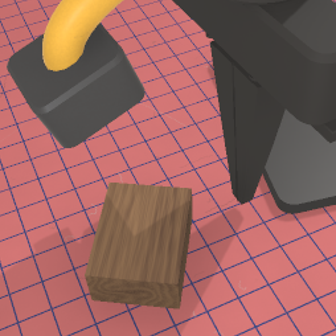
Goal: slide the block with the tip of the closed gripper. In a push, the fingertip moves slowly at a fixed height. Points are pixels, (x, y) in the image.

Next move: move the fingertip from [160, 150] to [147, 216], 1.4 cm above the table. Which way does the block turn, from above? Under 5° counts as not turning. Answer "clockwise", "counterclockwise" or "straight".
straight
